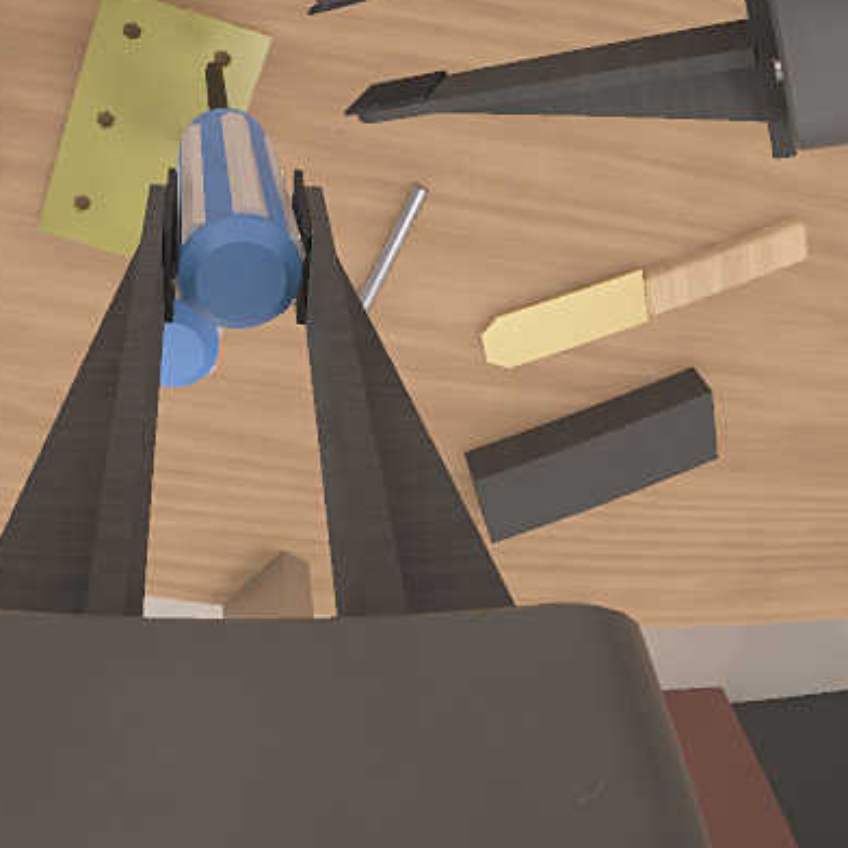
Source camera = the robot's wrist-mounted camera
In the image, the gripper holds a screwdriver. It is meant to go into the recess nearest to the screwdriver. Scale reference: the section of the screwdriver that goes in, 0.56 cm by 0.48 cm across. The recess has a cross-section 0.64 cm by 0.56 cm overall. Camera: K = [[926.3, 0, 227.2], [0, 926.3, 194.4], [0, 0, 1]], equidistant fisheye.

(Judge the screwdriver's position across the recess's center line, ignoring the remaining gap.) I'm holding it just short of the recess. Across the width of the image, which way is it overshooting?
To the left.
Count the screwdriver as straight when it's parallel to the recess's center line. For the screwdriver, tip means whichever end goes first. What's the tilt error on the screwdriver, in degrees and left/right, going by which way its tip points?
3° left
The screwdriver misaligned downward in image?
No
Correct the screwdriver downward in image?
Yes
